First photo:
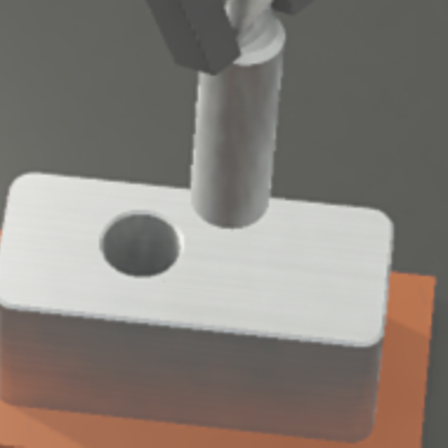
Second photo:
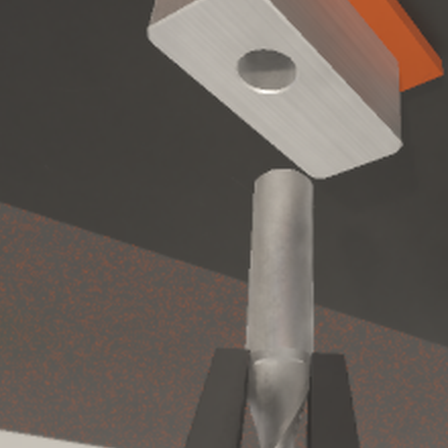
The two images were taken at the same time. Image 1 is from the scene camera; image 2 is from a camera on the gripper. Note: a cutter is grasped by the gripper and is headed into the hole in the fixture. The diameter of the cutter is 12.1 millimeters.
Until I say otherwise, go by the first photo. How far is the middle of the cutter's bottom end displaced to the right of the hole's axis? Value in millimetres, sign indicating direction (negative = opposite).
13
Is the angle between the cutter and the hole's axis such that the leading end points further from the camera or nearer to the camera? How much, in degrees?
Nearer, 2.8°
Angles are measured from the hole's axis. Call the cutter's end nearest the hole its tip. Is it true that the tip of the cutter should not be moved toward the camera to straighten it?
Yes
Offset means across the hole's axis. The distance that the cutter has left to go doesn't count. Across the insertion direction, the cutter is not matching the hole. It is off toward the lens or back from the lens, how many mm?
Toward the lens, 5 mm.
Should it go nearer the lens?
No
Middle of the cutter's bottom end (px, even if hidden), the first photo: (229, 204)
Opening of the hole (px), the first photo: (141, 243)
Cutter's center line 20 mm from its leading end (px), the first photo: (236, 117)
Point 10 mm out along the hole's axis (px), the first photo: (142, 205)
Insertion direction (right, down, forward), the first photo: [-0.01, 0.67, 0.74]
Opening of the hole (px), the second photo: (267, 72)
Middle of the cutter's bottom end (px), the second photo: (283, 182)
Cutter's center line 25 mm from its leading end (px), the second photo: (281, 290)
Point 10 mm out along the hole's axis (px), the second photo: (262, 108)
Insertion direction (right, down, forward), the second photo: [0.01, -0.81, 0.59]
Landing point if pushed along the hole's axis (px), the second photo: (289, 115)
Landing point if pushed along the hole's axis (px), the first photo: (225, 275)
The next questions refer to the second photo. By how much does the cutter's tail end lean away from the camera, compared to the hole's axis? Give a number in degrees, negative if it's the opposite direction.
-1.3
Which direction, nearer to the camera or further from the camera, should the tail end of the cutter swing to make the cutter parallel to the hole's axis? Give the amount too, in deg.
Further, 1.3°
